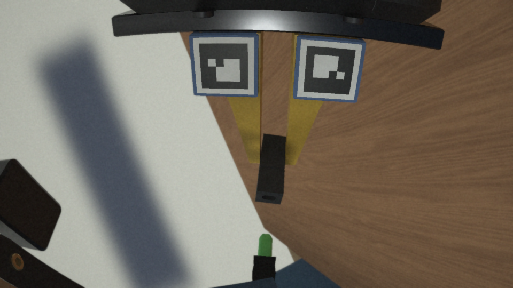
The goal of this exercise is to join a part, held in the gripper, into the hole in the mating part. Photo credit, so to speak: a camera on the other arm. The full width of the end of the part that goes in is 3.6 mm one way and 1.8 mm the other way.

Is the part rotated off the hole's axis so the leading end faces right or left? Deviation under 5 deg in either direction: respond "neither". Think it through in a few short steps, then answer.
Leading end at (266, 235)
10 mm back along its center line: (264, 266)
If it were straight, that would be at (262, 269)
The difference has a component of 1.1 px right
At about 3.98 px/mm, that's 1.1 / 3.98 = 0.3 mm
Its rear end leans asin(0.3 / 10) = 2° that way, so its leading end points left
Answer: neither
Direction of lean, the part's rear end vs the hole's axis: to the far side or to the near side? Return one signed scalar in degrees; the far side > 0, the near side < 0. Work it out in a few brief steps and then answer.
If it were straight, the part would be seen about 65° from end-on
It's seen about 55° from end-on
Its rear end leans 65 - 55 = 10° to the near side, so its leading end points to the far side
Answer: -10
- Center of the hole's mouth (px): (268, 197)
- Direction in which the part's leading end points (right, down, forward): [0.07, -0.60, 0.80]
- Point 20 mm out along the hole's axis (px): (263, 261)
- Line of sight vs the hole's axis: 57 deg
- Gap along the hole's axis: 12.0 mm
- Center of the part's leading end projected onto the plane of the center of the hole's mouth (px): (269, 198)
